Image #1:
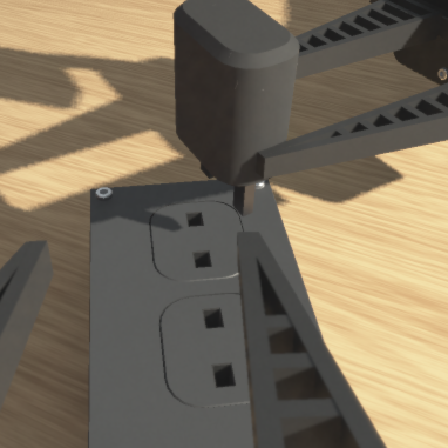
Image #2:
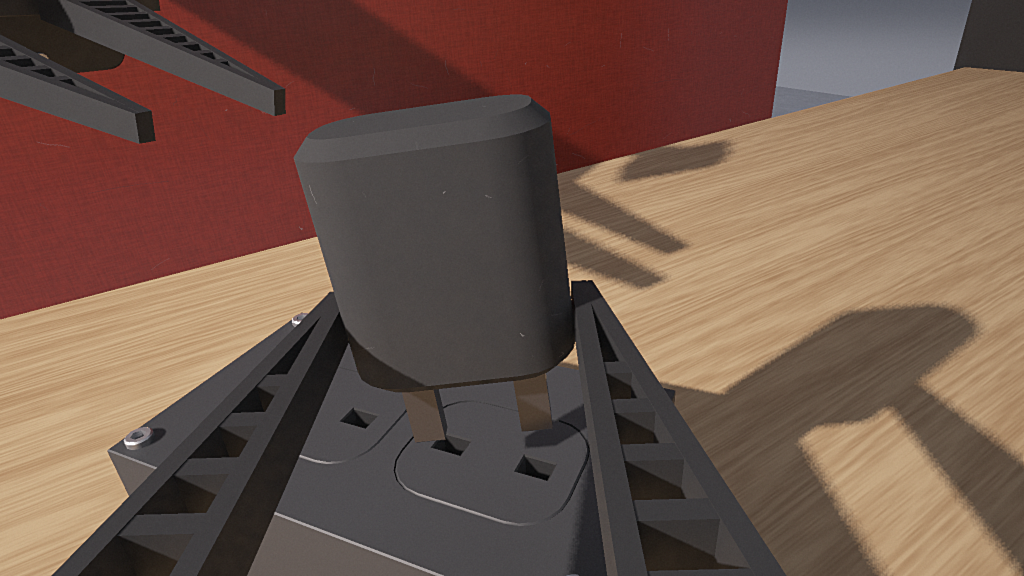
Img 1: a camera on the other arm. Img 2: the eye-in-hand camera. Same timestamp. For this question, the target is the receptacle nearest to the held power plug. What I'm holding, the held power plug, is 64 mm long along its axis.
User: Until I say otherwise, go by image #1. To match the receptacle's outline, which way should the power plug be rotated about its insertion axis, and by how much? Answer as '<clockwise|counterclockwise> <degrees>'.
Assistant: clockwise 23
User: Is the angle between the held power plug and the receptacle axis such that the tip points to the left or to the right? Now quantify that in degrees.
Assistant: 1° left
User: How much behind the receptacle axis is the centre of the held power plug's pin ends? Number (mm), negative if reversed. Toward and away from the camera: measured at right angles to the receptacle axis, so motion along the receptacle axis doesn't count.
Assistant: 6
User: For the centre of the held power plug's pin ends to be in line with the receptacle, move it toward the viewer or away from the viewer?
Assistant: Toward
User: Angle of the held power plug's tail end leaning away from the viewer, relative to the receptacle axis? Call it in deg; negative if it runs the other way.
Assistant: -5
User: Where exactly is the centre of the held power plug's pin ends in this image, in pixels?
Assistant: (225, 191)
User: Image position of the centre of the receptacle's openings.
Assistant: (198, 238)
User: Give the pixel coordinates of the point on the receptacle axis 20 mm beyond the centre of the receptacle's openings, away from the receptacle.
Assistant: (198, 194)
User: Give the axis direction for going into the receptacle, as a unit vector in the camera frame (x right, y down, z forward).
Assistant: [0.01, 0.75, 0.66]
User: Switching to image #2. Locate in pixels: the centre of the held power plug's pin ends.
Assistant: (484, 431)
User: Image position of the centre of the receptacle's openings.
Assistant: (492, 455)
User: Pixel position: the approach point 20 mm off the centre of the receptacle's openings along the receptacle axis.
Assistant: (486, 386)
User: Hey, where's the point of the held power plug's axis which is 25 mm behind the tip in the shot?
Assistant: (463, 326)
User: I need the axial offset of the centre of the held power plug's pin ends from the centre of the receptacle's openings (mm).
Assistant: 17
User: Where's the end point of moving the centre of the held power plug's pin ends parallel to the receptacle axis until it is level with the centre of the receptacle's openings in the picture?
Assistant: (490, 491)
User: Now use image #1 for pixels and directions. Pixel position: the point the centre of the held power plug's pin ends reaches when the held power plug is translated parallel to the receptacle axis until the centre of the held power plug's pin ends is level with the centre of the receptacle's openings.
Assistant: (224, 228)
